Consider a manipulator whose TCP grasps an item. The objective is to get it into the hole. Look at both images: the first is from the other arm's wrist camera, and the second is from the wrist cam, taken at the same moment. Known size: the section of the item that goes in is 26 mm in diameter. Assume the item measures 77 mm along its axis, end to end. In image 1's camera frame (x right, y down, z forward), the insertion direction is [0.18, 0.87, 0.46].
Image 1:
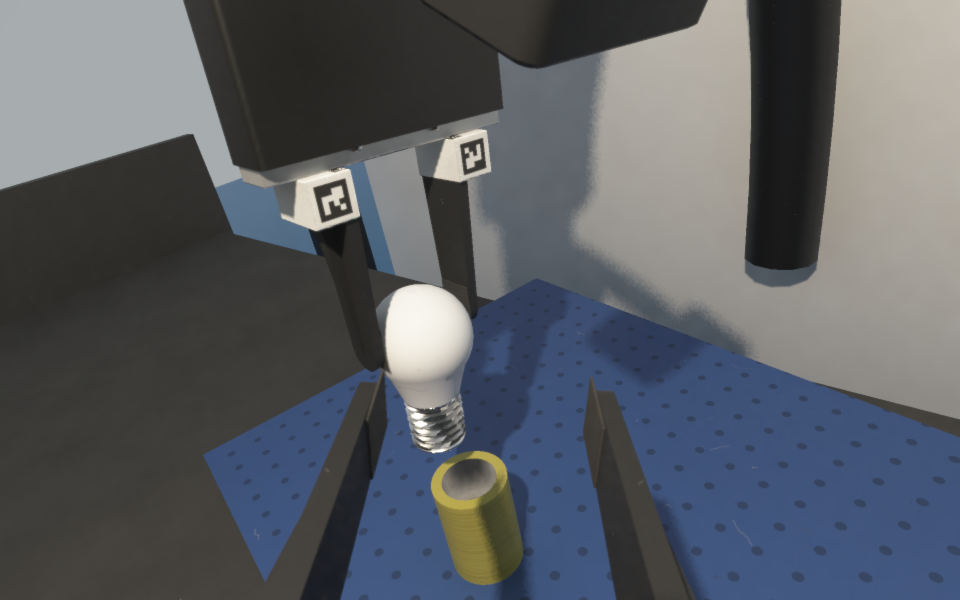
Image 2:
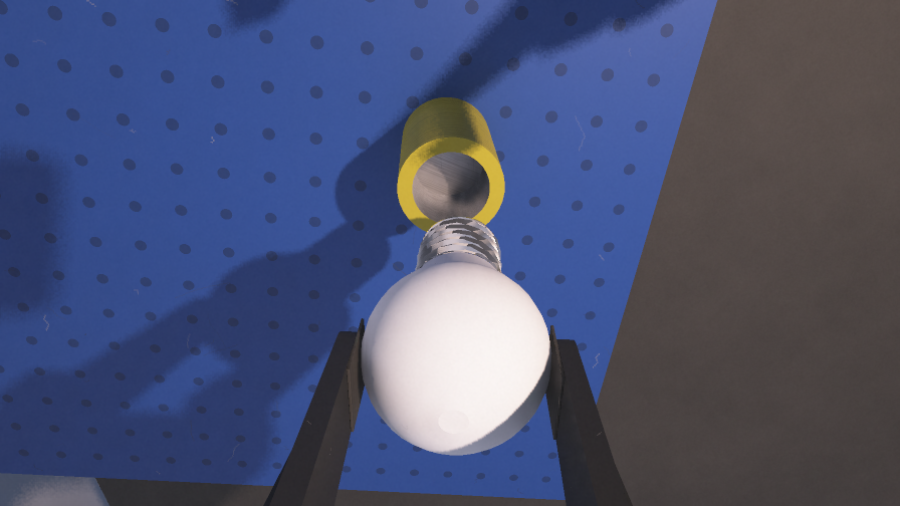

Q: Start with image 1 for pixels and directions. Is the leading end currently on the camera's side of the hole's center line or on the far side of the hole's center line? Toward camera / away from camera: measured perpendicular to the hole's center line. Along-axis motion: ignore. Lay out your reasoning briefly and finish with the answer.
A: Image 1: leading end at [439, 436], hole at [468, 478]
Image 2: leading end at [459, 251], hole at [451, 189]
Let g be the gap along the axis, d the offset away from image 1's camera, and s the offset to the right in image 1
s ≈ -8.1 mm
In image 1 it looks 21.8 mm out along the axis: 0.72 g + 0.69 d + 0.01 s = 21.8
In image 2 it looks 0.7 mm across the axis (right is positive): -0.59 d - 0.8 s = 0.7
Solving: g = 21.0 mm, d = 9.8 mm
Answer: Far side
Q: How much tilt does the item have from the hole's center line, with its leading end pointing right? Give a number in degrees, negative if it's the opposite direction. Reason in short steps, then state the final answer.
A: Leading end at [439, 436]
50 mm back along its center line: [422, 345]
If it were straight, that would be at [415, 348]
The difference has a component of 8.1 px right
At about 2.34 px/mm, that's 8.1 / 2.34 = 3.5 mm
Its back end leans asin(3.5 / 50) = 4° that way, so its leading end points left
Answer: -4
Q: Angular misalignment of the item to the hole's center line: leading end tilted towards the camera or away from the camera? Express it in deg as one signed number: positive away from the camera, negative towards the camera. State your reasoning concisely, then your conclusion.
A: Leading end at [439, 436]
50 mm back along its center line: [422, 345]
If it were straight, that would be at [415, 348]
The difference has a component of 1.0 px away from the camera
At about 1.18 px/mm, that's 1.0 / 1.18 = 0.8 mm
Its back end leans asin(0.8 / 50) = 1° that way, so its leading end points towards the camera
Answer: -1
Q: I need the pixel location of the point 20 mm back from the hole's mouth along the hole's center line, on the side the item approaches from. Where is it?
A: [460, 446]
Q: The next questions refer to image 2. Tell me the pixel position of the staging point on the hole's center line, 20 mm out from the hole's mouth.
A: [453, 214]
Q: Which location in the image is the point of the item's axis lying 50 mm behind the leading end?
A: [456, 344]
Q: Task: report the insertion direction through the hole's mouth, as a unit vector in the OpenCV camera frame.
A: [-0.04, -0.47, 0.88]
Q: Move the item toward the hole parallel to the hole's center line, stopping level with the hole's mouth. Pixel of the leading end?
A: [456, 222]
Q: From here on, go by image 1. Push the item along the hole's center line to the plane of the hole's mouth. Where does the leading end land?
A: [448, 469]
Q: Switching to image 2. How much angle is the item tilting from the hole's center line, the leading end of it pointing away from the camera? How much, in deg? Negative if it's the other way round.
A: +2
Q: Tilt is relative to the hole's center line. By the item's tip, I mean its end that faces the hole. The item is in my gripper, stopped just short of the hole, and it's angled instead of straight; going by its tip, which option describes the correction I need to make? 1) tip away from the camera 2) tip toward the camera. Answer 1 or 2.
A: 2
